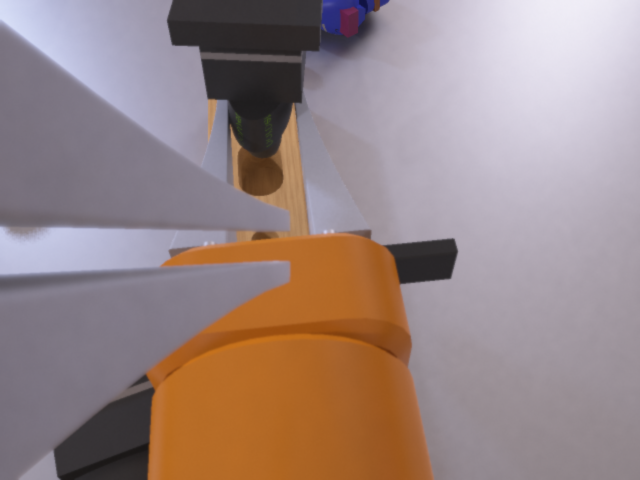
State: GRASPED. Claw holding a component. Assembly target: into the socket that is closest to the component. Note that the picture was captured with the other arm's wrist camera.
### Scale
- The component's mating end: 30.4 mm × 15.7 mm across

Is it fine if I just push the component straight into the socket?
Not yet. Turn the component 9° counterclockwise, as seen from its rear end. Move the component 0.37 cm left. Then push it straight in.
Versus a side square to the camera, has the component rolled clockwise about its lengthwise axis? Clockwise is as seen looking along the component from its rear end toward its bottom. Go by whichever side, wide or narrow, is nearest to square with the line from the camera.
Yes
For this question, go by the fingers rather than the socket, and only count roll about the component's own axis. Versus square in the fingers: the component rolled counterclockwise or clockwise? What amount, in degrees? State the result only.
Clockwise, 9°
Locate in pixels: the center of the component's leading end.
[264, 136]
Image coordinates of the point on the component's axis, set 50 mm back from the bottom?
[256, 36]
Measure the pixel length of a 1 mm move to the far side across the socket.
1.6
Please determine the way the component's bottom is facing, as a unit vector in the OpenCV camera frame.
[-0.02, 0.58, 0.81]
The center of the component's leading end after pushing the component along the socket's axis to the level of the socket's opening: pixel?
[268, 167]
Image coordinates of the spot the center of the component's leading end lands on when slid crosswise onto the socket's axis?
[255, 135]
